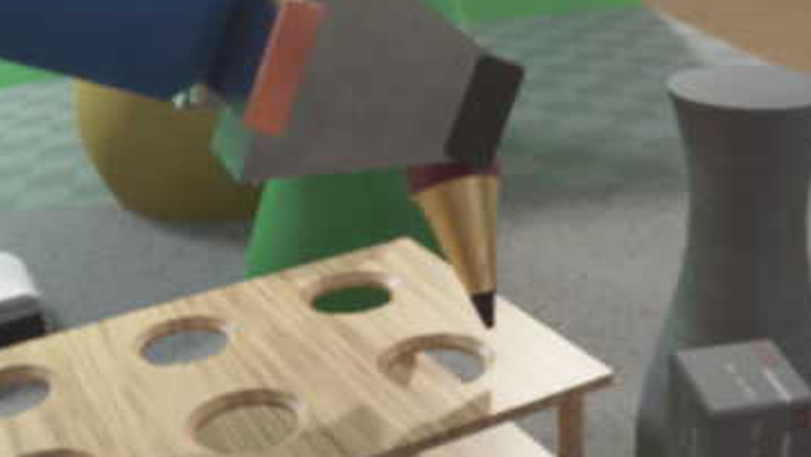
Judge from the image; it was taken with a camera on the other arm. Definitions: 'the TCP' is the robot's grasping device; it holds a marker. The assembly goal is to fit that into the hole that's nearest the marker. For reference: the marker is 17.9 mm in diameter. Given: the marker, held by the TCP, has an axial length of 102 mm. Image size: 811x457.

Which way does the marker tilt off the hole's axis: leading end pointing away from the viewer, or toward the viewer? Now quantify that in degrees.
31° toward

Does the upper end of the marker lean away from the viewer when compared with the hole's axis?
yes

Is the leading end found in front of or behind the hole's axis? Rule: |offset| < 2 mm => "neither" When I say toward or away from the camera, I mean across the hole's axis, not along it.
in front

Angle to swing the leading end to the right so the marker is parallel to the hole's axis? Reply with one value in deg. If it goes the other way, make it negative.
-9

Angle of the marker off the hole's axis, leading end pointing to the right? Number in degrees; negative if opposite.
9

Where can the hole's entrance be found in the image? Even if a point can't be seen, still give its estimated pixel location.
(436, 360)

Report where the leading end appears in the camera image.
(490, 329)

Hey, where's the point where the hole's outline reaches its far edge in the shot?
(435, 337)

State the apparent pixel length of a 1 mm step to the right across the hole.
5.3

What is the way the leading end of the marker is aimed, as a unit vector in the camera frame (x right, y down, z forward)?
[0.21, 0.97, -0.10]

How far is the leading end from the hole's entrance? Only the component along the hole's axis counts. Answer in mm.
7 mm

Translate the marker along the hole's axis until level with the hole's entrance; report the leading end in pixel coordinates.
(492, 363)

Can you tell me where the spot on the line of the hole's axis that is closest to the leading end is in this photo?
(433, 326)

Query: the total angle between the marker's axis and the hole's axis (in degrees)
32
